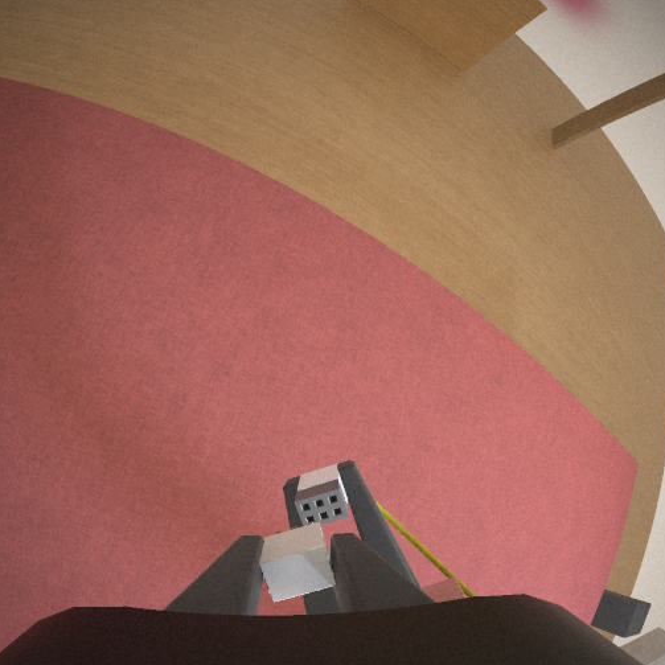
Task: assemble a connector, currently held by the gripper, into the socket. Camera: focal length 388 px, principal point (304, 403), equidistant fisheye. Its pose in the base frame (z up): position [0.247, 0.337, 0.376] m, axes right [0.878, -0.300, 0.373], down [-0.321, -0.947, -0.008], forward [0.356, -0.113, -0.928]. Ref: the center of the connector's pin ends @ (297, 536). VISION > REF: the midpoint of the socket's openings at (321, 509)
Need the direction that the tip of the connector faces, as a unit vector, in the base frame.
[0.33, -0.12, -0.94]
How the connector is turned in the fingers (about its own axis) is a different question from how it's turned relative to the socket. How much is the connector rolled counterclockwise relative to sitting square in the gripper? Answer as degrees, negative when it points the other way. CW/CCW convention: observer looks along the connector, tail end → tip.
+16
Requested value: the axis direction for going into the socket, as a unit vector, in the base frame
[0.46, 0.00, -0.89]
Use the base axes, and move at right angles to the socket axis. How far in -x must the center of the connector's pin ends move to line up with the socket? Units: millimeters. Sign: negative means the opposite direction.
-6.1
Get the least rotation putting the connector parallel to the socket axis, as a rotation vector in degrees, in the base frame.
[6, -8, 3]
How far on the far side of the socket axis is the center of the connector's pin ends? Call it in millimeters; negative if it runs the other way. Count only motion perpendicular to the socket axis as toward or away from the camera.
+1.3
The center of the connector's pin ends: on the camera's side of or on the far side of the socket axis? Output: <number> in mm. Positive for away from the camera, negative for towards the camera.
+1.3
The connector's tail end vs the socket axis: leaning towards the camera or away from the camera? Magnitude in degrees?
towards, 9°
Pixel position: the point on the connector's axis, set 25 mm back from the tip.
(297, 567)
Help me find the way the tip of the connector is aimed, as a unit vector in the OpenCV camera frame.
[-0.03, 0.02, 1.00]
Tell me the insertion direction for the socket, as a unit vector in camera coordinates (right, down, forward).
[0.07, -0.14, 0.99]
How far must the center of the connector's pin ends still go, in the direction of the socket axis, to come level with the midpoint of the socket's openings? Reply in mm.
19.9 mm
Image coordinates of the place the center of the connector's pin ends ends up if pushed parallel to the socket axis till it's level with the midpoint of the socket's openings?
(301, 510)
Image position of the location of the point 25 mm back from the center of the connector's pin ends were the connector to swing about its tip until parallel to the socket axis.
(288, 580)
